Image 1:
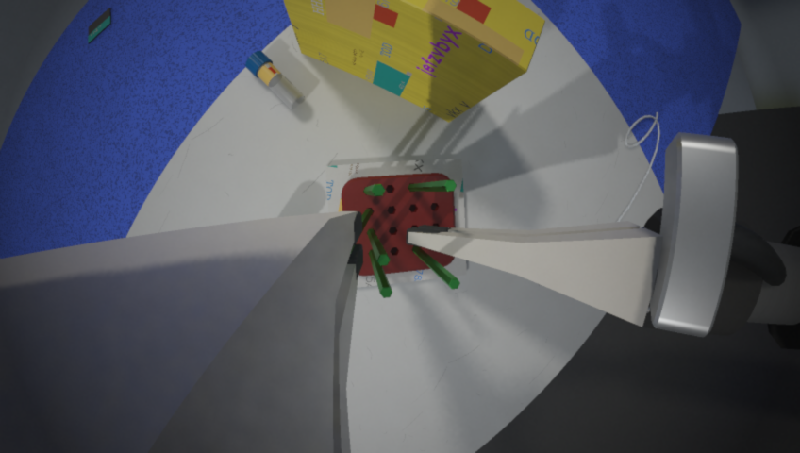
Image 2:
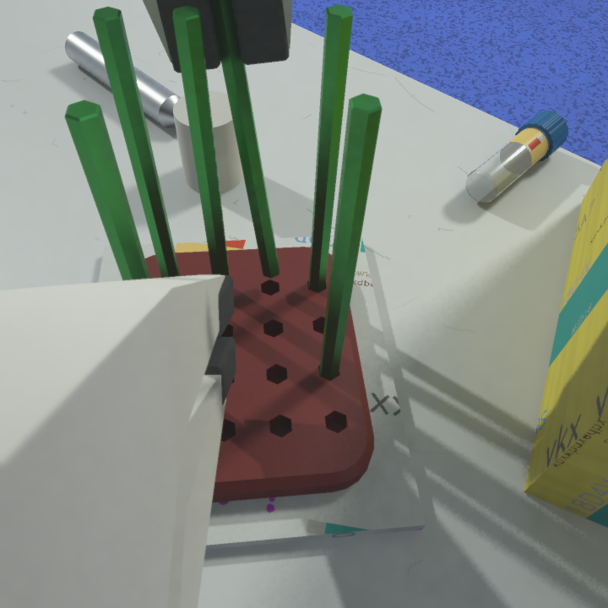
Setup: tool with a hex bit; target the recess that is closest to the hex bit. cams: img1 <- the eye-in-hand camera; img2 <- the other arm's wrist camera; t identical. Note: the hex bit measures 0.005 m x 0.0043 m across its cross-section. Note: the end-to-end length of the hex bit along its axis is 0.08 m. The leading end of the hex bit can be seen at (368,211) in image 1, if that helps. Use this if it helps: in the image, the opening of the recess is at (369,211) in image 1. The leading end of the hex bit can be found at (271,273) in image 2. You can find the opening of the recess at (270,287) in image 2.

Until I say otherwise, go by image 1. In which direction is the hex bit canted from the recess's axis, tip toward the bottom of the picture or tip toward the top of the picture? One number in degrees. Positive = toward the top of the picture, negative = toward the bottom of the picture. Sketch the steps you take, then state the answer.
Tip at (368,211)
20 mm back along its center line: (364,219)
If it were straight, that would be at (371,214)
The difference has a component of 4.9 px toward the bottom of the picture
At about 1.89 px/mm, that's 4.9 / 1.89 = 2.6 mm
Its back end leans asin(2.6 / 20) = 7° that way, so its tip points toward the top of the picture
=> 7
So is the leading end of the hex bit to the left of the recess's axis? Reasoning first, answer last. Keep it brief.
Tip at (368,211), recess at (369,211)
Gap along the axis ≈ 5.4 mm
Pushed straight in, it lands at (368,211)
Its miss has a component of 1.0 px left
Scale that way ≈ 1.63 px/mm
Offset = 1.0 / 1.63 = 0.6 mm
=> yes
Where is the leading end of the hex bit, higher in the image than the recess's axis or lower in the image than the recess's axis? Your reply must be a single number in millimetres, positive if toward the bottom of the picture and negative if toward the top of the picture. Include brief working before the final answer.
Tip at (368,211), recess at (369,211)
Gap along the axis ≈ 5.4 mm
Pushed straight in, it lands at (368,211)
Its miss has a component of 0.7 px toward the top of the picture
Scale that way ≈ 1.64 px/mm
Offset = 0.7 / 1.64 = 0.4 mm
=> -0.4
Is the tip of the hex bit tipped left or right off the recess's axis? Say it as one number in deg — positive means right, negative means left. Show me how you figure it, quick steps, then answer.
Tip at (368,211)
20 mm back along its center line: (364,219)
If it were straight, that would be at (371,214)
The difference has a component of 6.7 px left
At about 1.89 px/mm, that's 6.7 / 1.89 = 3.5 mm
Its back end leans asin(3.5 / 20) = 10° that way, so its tip points right
=> 10
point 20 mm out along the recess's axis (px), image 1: (371,214)
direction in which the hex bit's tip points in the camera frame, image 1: [0.02, -0.24, 0.97]
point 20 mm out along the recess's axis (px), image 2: (269,236)
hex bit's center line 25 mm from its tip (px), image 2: (256,192)
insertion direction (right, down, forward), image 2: [-0.03, 0.61, 0.79]
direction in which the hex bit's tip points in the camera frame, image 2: [0.10, 0.73, 0.67]
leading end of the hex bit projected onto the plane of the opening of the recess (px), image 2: (271,285)
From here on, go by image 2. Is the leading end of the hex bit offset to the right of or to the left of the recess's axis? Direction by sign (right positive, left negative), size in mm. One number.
0.4
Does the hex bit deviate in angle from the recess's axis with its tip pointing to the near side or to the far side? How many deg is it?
10° to the near side
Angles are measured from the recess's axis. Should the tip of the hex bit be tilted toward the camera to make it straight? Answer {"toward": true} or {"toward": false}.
{"toward": false}
